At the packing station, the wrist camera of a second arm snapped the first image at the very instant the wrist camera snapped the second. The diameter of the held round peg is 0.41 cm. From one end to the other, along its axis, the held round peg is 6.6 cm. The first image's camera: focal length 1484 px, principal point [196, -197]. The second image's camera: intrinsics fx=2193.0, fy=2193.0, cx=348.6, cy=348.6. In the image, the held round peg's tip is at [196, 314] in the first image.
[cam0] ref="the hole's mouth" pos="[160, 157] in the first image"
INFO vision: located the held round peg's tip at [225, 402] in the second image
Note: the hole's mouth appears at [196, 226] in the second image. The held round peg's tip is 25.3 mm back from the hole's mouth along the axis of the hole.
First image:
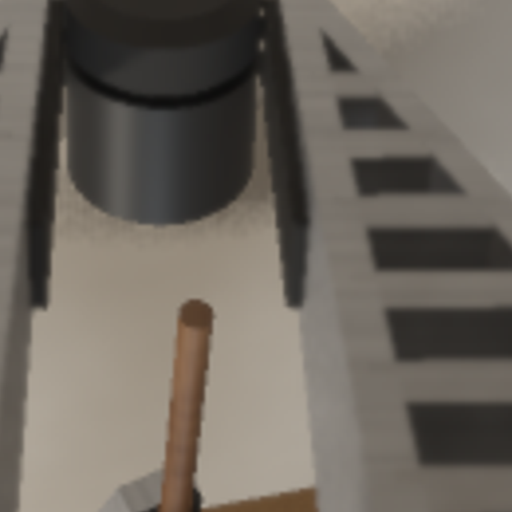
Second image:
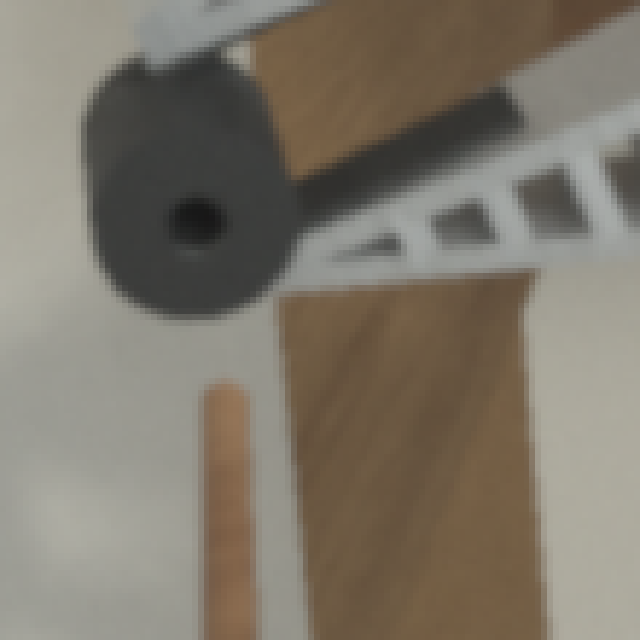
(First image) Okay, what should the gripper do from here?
Tilt the held round peg's back end 2° to the right and 4° toward the viewer, pivoting on its tip. Move the held round peg 0.0044 m to the left and 0.0020 m toward the viewer. Then slide it straight in.
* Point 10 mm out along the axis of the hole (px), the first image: [158, 227]
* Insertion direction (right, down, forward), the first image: [0.03, -0.88, -0.48]
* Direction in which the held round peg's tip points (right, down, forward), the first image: [0.07, -0.84, -0.54]
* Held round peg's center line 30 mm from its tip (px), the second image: [229, 602]
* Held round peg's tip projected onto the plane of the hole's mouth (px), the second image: [199, 273]
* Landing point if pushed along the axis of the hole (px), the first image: [202, 145]
